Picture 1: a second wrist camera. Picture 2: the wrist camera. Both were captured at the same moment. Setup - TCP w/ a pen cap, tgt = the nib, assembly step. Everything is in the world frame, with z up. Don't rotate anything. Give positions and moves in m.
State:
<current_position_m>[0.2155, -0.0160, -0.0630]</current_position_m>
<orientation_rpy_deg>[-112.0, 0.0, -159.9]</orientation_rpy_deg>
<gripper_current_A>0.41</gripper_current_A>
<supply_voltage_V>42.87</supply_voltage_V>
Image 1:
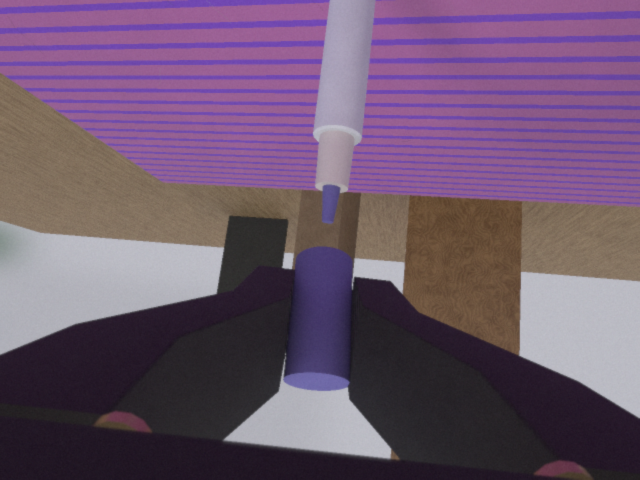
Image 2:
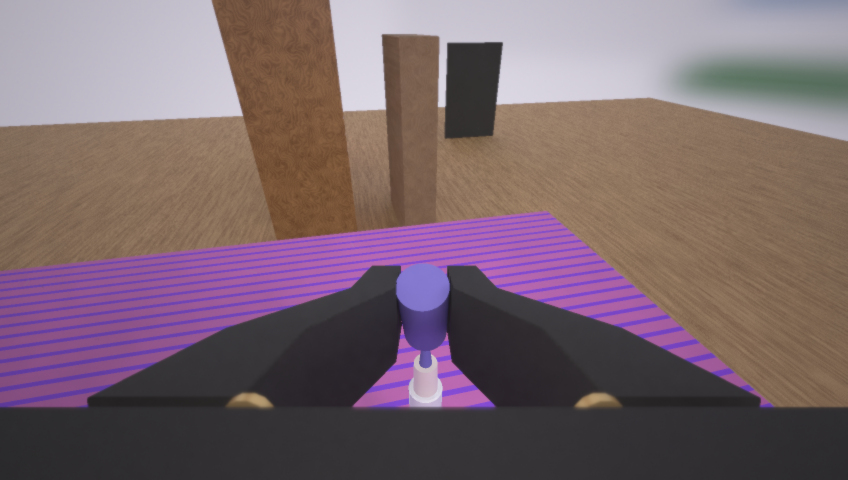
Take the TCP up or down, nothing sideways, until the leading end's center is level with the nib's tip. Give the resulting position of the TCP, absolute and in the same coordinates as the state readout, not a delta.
[0.2155, -0.0160, -0.0742]

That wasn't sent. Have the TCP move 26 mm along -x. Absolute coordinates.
[0.1895, -0.0160, -0.0630]

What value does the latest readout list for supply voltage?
42.87 V
